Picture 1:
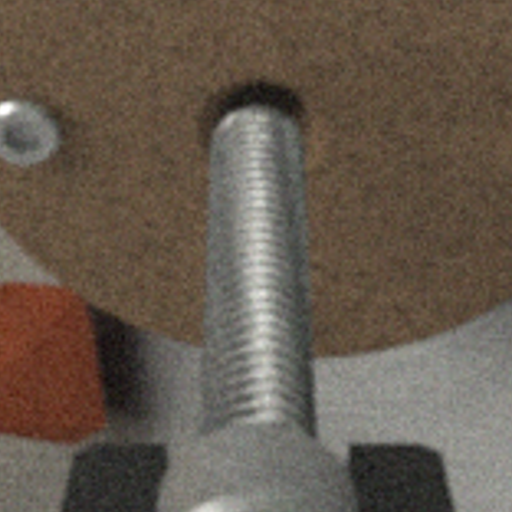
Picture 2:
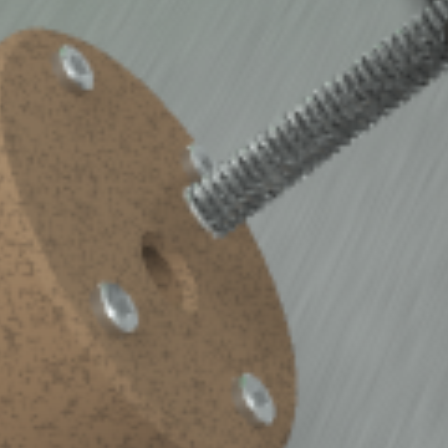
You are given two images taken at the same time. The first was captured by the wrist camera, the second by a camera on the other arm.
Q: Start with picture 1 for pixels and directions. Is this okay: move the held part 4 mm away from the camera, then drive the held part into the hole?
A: Not yet. Swing the held part's back end 3 degrees left and 5 degrees away from the camera, pivoting on its tip. Then make that move, and guide it straight in.
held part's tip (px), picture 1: (257, 146)
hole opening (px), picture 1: (262, 133)
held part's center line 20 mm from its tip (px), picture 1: (257, 277)
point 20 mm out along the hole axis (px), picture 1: (248, 274)
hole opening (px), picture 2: (169, 272)
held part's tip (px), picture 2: (203, 213)
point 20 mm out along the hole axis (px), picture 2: (298, 195)
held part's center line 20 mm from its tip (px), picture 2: (327, 120)
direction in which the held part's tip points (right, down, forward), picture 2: [-0.75, 0.60, 0.29]
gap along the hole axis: 8 mm
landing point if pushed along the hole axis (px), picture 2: (153, 244)
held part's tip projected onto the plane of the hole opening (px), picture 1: (262, 94)
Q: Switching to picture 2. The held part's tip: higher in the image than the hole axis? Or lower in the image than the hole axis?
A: higher
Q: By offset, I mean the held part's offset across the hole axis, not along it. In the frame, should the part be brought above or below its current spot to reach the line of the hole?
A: Below
